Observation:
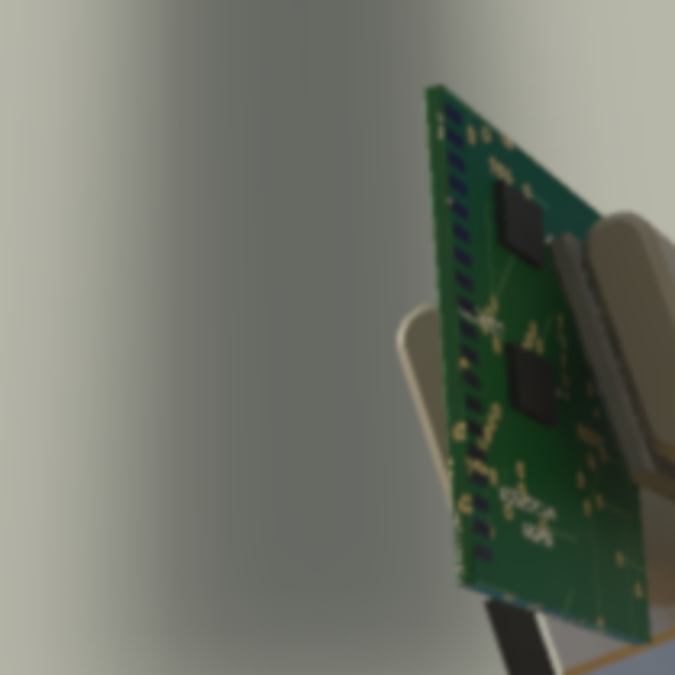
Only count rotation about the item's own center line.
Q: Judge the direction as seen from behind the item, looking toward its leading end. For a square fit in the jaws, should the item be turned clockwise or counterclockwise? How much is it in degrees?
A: 14.9 degrees clockwise
